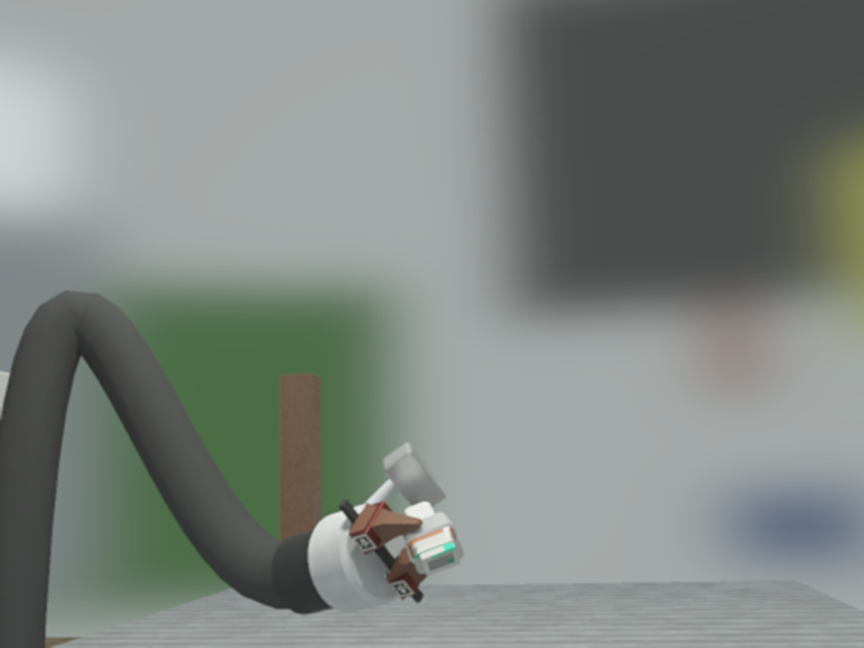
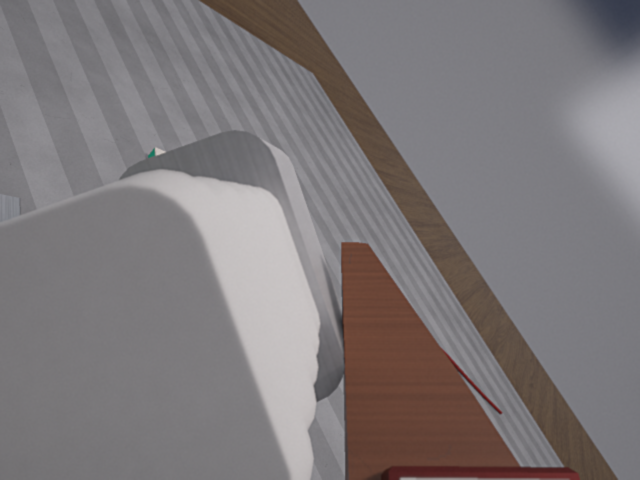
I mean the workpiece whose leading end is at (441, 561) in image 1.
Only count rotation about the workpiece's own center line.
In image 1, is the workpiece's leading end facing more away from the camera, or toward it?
Toward
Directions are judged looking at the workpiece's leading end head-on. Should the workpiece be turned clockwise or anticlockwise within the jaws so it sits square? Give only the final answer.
Anticlockwise
